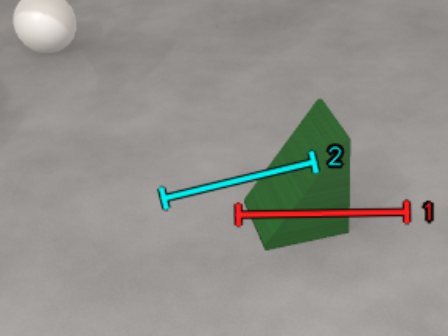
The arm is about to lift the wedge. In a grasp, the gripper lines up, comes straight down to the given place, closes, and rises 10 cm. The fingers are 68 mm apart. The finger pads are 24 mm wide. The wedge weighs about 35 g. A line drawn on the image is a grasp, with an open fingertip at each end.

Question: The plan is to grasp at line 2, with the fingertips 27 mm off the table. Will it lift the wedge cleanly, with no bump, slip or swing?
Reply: No.
